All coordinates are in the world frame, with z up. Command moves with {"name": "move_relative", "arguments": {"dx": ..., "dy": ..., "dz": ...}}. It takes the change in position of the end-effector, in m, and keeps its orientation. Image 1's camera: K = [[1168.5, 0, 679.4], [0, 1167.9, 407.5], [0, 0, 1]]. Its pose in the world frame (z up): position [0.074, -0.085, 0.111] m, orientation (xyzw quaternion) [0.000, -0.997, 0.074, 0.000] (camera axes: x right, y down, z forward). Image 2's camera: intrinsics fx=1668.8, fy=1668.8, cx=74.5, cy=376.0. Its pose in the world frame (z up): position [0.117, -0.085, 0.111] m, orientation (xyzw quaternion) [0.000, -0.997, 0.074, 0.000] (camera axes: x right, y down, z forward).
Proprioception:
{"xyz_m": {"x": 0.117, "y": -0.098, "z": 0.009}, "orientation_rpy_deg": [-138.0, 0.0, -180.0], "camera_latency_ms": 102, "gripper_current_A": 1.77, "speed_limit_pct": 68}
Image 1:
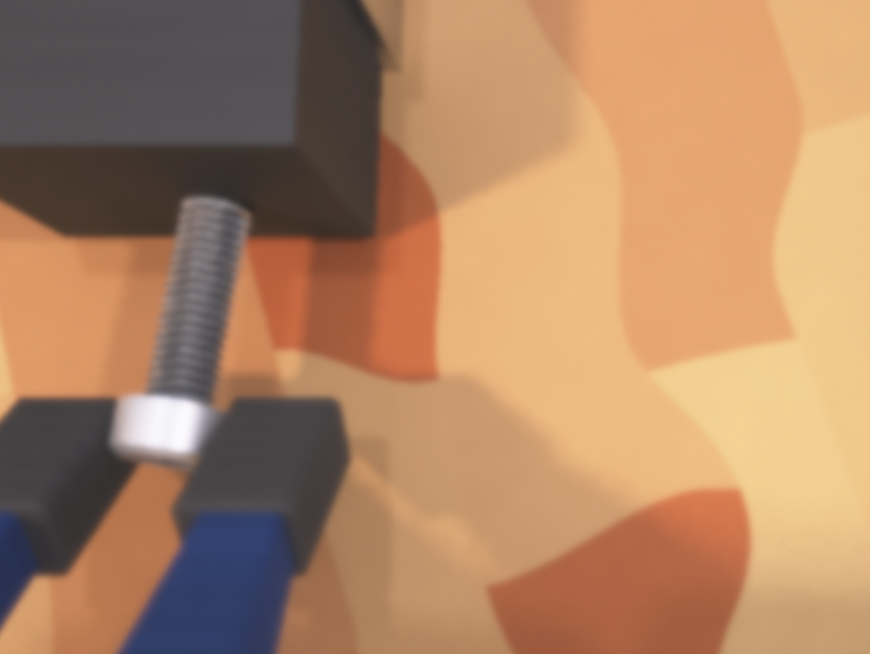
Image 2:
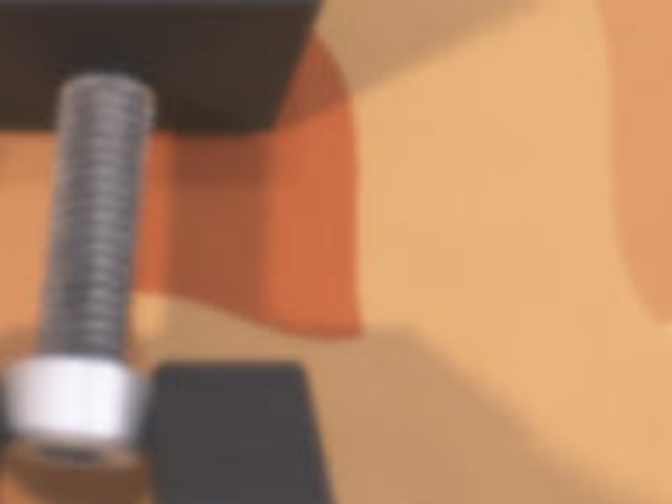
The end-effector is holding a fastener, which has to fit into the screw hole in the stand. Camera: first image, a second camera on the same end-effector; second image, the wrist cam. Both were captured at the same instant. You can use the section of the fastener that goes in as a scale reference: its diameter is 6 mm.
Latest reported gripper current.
1.77 A

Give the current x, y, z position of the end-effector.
{"x": 0.117, "y": -0.098, "z": 0.009}

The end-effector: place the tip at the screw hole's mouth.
{"name": "move_relative", "arguments": {"dx": 0.000, "dy": 0.000, "dz": -0.001}}
